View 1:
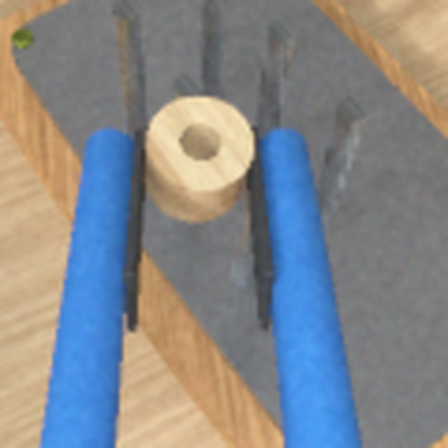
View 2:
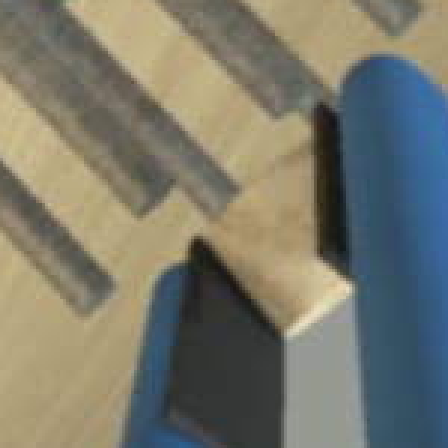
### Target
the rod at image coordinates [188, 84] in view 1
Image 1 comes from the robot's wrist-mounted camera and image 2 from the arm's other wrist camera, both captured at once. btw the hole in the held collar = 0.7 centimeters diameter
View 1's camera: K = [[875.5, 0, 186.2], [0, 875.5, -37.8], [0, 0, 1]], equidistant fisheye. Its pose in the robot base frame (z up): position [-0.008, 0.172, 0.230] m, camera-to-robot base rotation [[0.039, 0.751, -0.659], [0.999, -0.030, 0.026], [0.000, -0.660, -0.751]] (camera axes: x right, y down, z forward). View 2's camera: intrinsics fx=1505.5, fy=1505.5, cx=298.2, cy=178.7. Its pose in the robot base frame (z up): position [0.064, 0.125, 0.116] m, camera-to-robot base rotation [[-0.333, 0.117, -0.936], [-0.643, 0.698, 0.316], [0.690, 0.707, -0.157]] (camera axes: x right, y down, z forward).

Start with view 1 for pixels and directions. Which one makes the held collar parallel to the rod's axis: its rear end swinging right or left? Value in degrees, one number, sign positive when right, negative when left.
-5
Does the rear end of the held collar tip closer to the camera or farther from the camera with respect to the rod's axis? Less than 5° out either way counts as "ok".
ok
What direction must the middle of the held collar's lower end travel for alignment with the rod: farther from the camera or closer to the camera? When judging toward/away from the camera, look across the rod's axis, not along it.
farther
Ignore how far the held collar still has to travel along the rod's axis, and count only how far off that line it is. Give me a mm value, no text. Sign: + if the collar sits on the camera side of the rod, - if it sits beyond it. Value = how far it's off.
26.0
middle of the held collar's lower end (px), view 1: [193, 177]
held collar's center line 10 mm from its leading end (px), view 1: [198, 151]
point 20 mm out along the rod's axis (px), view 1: [188, 24]
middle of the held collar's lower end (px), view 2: [271, 183]
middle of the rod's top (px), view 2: [292, 104]
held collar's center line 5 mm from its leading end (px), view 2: [302, 221]
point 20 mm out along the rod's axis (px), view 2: [409, 222]
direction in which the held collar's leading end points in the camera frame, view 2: [-0.63, -0.77, 0.15]
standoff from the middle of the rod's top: 9.3 mm
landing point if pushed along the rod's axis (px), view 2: [210, 120]
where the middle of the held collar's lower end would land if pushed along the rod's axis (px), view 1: [193, 199]
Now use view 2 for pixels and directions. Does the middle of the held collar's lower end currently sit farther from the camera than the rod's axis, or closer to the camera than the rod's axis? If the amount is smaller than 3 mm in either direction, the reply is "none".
closer
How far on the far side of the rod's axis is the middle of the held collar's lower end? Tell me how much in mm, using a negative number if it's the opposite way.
-24.8
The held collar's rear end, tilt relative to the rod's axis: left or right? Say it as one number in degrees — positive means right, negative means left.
-5
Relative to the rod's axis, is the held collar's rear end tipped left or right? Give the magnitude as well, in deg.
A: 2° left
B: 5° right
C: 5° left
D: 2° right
C
